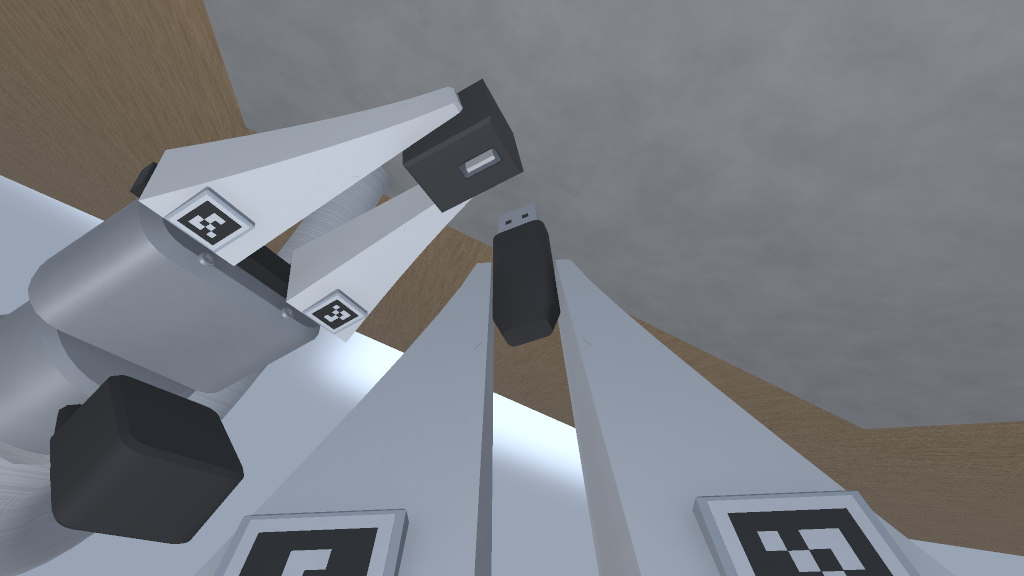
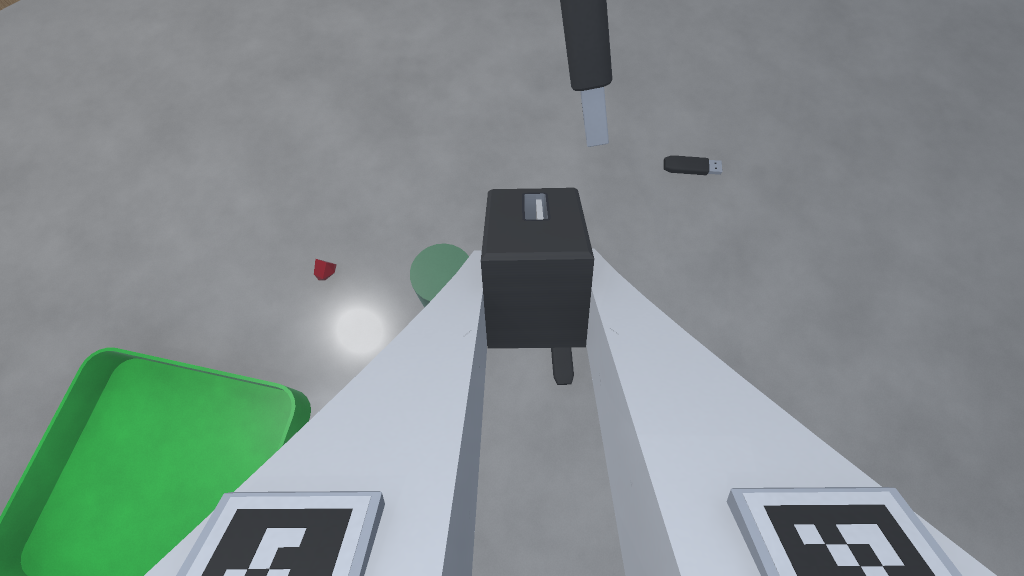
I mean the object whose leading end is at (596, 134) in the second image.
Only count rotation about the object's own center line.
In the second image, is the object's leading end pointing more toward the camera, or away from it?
Away

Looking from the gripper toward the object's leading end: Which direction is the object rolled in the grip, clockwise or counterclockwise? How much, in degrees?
Counterclockwise, 22°
